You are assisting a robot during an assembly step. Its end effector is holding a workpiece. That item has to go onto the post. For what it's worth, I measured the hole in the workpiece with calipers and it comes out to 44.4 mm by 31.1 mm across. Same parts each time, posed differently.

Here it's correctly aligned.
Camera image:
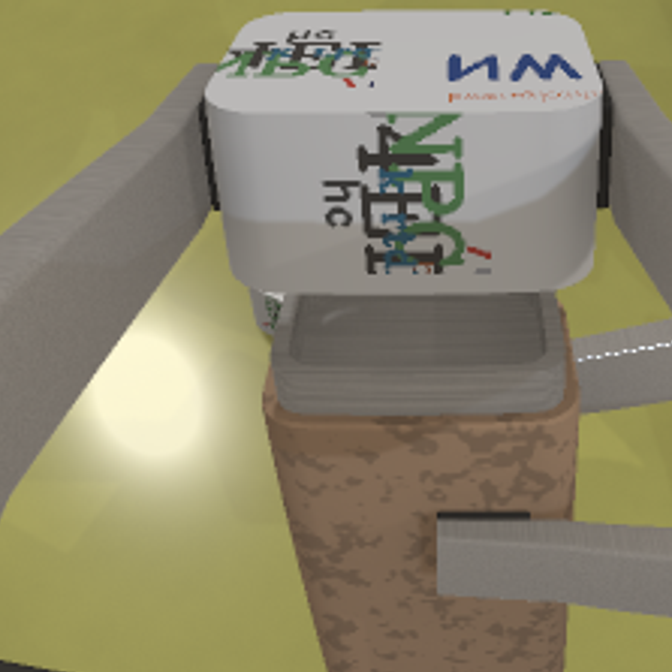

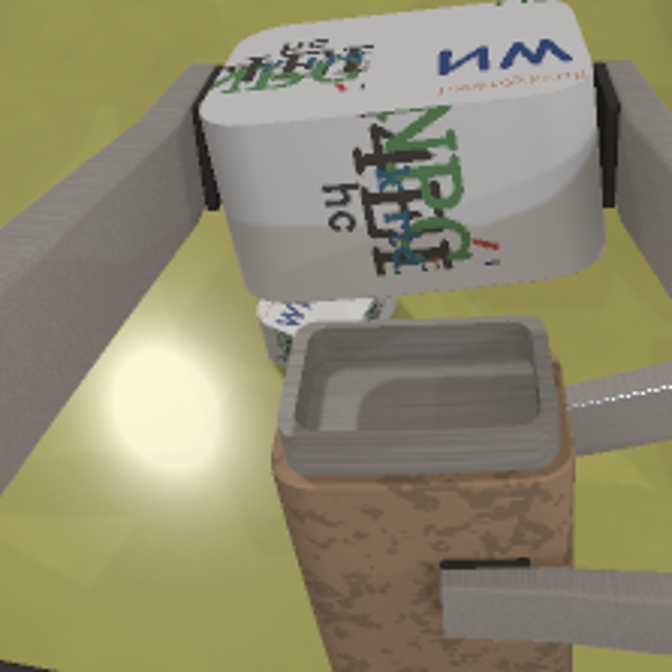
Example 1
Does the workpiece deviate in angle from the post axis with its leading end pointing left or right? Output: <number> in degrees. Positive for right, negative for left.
4
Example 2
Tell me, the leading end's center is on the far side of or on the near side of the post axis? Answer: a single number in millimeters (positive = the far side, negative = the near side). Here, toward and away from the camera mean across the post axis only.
0.1

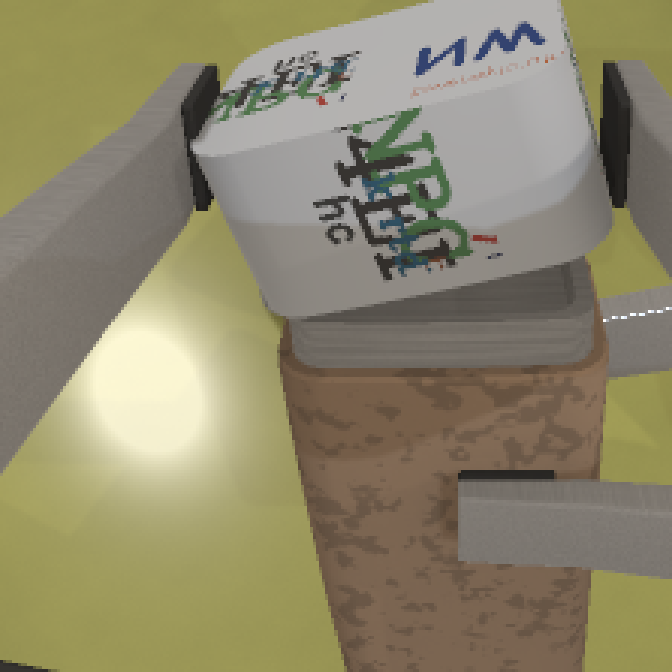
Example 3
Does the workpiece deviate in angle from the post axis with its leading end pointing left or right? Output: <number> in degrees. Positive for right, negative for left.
16
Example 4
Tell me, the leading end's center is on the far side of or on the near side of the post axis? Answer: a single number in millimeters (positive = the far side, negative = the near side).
0.1

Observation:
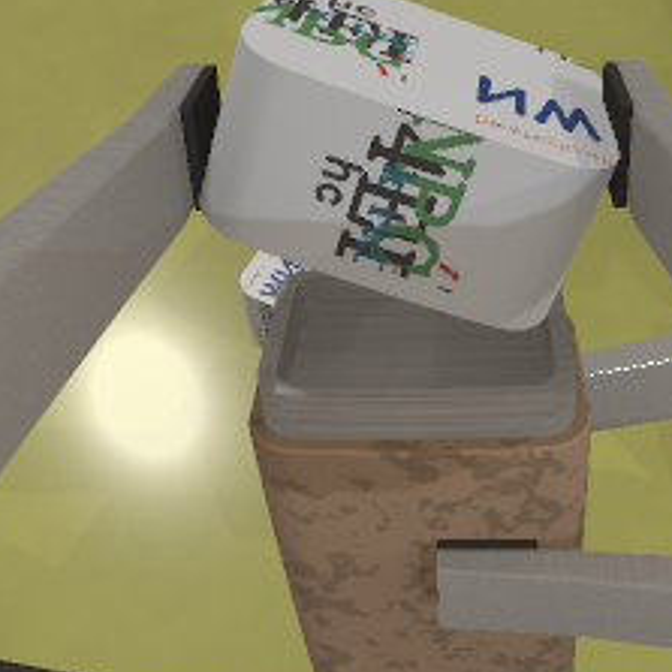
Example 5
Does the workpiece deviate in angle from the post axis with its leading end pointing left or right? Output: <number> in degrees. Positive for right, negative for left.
-19
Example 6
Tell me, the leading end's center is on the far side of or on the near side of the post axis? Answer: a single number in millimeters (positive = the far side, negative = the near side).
10.0

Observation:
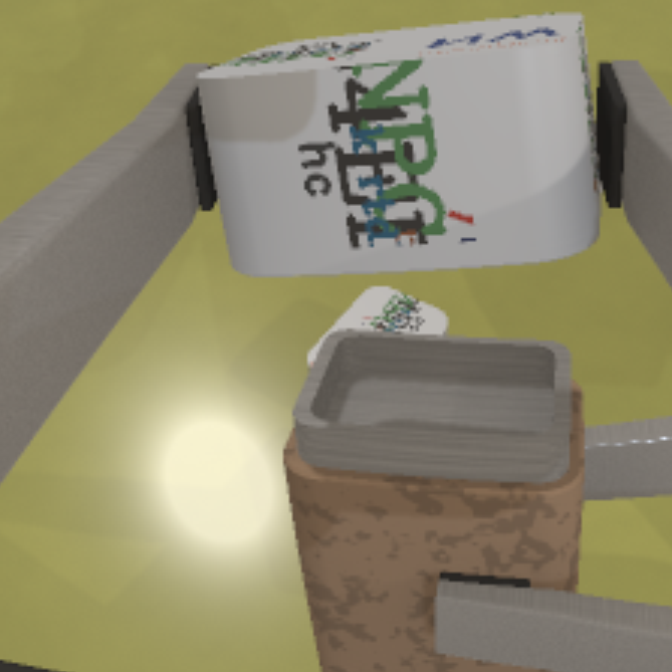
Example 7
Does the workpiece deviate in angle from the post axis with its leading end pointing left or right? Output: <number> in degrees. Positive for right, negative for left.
7
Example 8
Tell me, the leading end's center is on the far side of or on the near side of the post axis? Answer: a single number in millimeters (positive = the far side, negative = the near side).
-8.0

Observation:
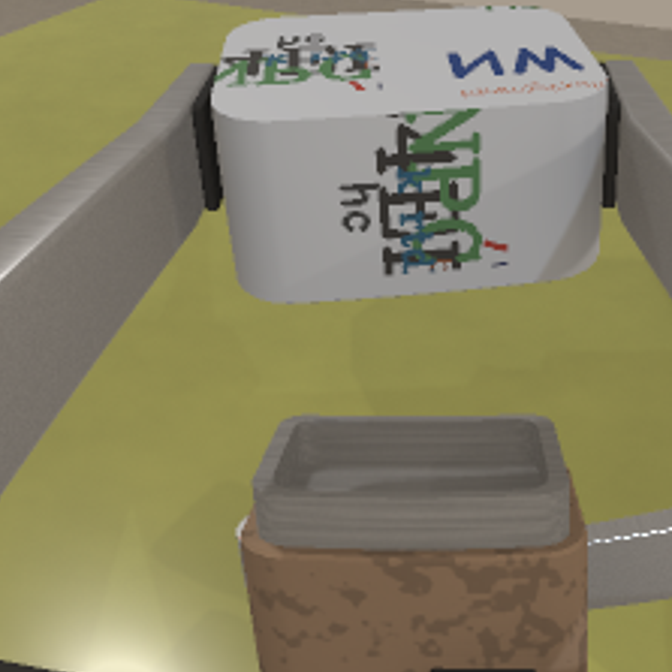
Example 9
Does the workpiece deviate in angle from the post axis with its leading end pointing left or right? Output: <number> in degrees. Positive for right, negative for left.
2
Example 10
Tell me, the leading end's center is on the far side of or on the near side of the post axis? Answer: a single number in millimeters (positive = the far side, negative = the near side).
6.2

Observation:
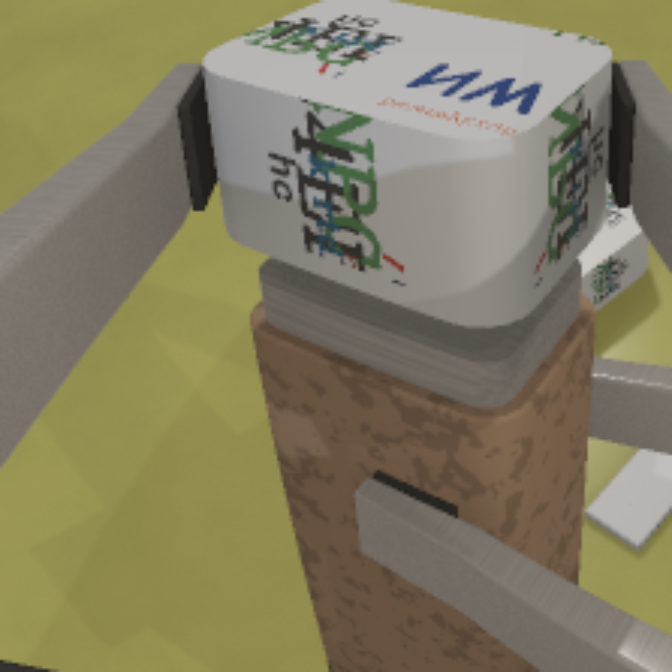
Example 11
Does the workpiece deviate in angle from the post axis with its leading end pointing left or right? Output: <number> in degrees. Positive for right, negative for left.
0
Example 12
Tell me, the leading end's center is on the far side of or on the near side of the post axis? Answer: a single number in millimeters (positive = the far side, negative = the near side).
-0.3

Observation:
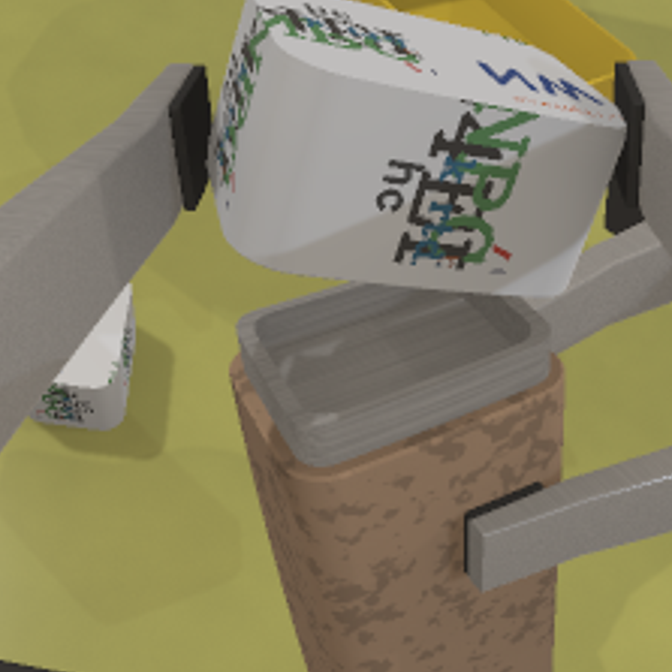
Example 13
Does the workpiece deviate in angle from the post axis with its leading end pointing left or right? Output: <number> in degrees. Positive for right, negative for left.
-19
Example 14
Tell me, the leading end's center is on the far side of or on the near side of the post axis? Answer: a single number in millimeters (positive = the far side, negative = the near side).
0.0
